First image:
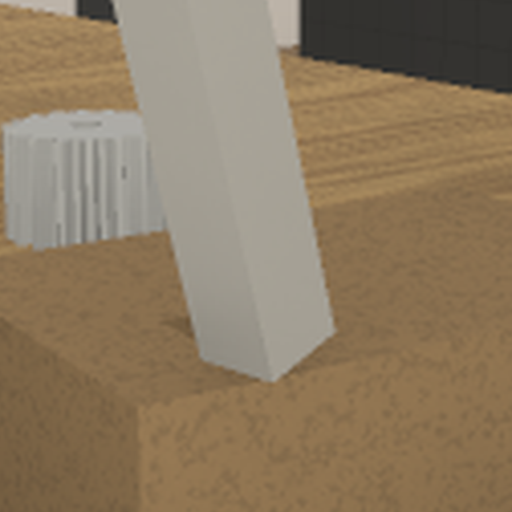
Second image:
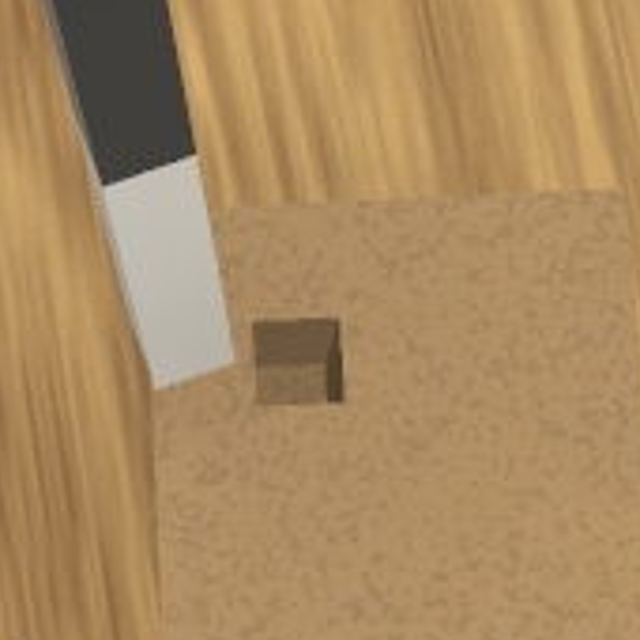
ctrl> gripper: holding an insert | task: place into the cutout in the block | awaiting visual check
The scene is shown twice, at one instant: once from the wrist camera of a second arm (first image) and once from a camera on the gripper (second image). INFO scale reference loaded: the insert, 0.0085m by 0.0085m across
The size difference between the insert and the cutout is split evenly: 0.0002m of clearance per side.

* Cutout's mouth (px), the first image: (224, 325)
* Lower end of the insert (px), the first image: (268, 346)
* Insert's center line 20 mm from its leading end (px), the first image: (222, 141)
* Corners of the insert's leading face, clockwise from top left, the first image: (200, 359), (263, 311), (335, 332), (273, 382)
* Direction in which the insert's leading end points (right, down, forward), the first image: [0.19, 0.88, 0.43]
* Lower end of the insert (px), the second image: (182, 341)
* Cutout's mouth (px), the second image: (298, 361)
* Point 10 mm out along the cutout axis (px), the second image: (304, 339)
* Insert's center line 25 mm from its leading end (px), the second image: (151, 208)
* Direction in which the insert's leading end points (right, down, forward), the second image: [0.15, 0.47, 0.87]
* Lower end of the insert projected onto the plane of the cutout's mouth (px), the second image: (182, 345)
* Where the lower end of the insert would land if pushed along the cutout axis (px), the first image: (268, 364)
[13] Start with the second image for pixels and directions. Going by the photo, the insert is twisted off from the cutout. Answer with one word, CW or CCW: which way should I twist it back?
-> CW
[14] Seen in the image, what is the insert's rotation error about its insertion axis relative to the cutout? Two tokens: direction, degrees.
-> anticlockwise 17
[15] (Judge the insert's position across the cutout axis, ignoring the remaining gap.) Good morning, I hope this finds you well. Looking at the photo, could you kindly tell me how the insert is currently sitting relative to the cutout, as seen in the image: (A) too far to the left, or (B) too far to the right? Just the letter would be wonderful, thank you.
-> A
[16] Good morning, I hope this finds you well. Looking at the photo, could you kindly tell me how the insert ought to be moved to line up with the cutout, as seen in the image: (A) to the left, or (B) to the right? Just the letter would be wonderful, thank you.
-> B
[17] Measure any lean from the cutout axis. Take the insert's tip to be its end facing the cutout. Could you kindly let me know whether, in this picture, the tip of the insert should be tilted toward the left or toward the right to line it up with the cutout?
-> The tip should be tilted toward the left.
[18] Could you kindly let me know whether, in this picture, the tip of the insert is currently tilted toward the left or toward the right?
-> The tip is tilted toward the right.
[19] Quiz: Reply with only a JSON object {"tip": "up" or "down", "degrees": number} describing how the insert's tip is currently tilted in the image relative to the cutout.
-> {"tip": "down", "degrees": 16}
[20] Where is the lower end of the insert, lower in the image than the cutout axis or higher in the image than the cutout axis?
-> Higher
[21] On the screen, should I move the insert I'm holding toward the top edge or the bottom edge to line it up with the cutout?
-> bottom
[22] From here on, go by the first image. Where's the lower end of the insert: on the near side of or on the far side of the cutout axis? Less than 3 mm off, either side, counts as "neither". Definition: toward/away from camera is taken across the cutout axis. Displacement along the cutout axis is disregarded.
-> Near side
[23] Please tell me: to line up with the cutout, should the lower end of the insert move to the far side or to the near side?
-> Far side
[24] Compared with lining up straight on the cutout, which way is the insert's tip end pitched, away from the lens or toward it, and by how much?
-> Away from the lens, 13°
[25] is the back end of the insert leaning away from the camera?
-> no
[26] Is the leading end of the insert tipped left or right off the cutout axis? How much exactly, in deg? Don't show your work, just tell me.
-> 11 deg right
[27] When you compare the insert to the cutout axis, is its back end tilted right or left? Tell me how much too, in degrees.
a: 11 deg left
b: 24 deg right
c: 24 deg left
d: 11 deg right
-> a
